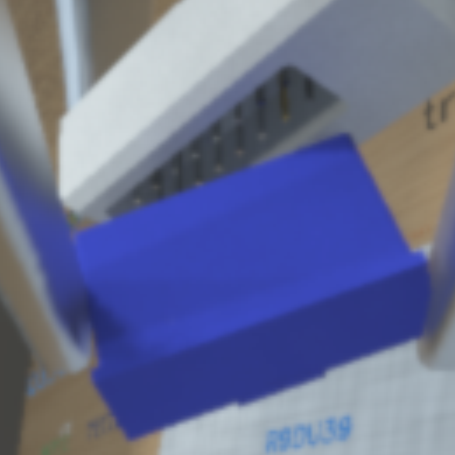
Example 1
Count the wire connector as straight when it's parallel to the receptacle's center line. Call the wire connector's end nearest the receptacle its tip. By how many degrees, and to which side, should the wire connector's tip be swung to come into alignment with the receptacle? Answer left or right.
11 degrees, right
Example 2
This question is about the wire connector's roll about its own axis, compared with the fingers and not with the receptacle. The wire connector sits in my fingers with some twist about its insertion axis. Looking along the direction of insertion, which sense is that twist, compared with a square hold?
Counterclockwise
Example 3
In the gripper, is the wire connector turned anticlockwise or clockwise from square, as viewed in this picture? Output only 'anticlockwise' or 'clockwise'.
anticlockwise
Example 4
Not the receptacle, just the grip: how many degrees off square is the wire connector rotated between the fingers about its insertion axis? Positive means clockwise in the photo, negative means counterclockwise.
-14°
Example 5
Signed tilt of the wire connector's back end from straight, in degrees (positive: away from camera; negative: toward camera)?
-18°
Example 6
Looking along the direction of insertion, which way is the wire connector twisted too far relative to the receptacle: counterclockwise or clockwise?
clockwise
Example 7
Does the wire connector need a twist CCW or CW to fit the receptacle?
It needs a 35° twist CCW.
